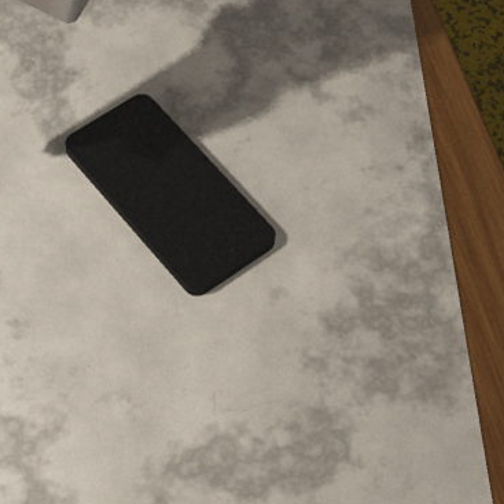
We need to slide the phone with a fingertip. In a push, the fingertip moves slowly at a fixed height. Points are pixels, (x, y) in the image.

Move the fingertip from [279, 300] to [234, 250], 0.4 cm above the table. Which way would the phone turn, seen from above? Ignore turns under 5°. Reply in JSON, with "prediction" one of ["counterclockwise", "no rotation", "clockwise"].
{"prediction": "no rotation"}
